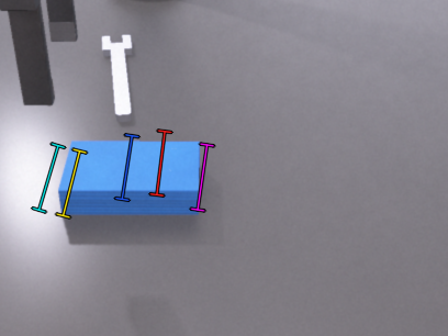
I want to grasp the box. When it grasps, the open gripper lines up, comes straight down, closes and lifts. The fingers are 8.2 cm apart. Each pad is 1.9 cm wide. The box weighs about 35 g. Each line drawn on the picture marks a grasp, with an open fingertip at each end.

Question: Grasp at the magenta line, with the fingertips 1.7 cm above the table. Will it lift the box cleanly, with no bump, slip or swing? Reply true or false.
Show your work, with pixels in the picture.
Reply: Open fingertips: [197, 209] and [207, 144]
Way in: clear.
The fingers overlap it by 0.6 cm from their tips.
Width at the pads: 6.2 cm
Once gripped, the pads press on it head-on.
Weight: about 35 g
Center of mass: [133, 176], 4.8 cm horizontally from the middle of where it's gripped
The pads can hold that.
Answer: true
